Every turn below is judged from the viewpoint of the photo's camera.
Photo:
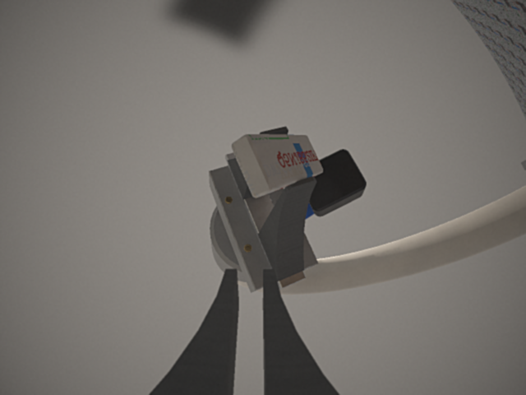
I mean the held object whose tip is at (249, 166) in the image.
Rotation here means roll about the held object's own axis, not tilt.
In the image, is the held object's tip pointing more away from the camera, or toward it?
toward
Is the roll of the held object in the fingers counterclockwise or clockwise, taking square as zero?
clockwise
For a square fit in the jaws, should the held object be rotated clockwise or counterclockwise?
counterclockwise
